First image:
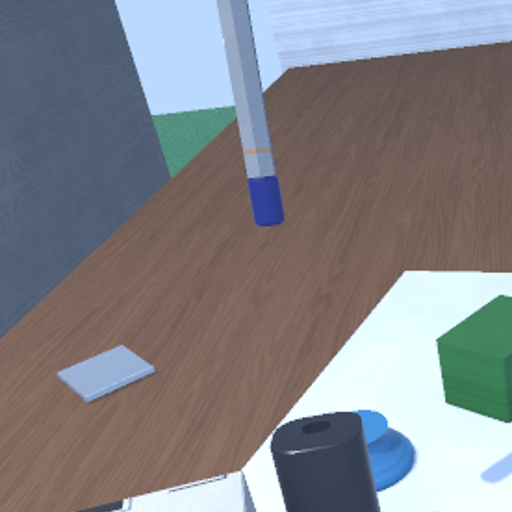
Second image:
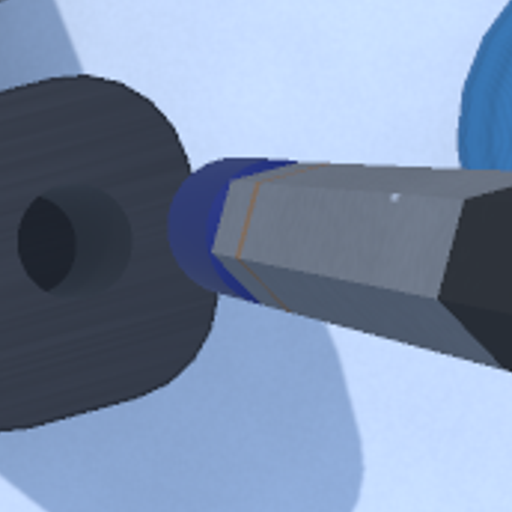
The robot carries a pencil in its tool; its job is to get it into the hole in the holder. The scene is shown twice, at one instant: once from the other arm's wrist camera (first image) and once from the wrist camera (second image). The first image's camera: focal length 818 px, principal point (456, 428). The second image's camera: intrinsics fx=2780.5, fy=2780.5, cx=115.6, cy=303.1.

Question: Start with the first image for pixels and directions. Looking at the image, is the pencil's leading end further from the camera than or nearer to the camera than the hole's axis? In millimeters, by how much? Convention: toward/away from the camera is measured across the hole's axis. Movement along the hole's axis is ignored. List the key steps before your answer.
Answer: Leading end at (270, 224), hole at (316, 427)
Gap along the axis ≈ 68.2 mm
Pushed straight in, it lands at (316, 425)
Its miss has a component of 1.3 px further from the camera
Scale that way ≈ 1.01 px/mm
Offset = 1.3 / 1.01 = 1.3 mm
Final answer: 1.3 mm further

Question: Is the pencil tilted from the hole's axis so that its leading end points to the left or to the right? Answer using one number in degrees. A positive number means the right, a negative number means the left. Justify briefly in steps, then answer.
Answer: Leading end at (270, 224)
50 mm back along its center line: (240, 48)
If it were straight, that would be at (230, 49)
The difference has a component of 9.8 px to the right
At about 3.53 px/mm, that's 9.8 / 3.53 = 2.8 mm
Its rear end leans asin(2.8 / 50) = 3° that way, so its leading end points to the left
Final answer: -3
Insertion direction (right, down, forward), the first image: [0.14, 0.91, 0.38]
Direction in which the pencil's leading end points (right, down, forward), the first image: [0.09, 0.93, 0.37]
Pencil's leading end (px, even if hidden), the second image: (231, 225)
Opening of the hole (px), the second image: (75, 241)
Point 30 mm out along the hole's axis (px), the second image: (125, 237)
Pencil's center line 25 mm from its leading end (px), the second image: (323, 239)
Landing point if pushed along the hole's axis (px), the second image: (88, 238)

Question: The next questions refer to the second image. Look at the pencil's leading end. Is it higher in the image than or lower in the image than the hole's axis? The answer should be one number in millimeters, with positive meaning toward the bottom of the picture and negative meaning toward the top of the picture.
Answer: -0.3
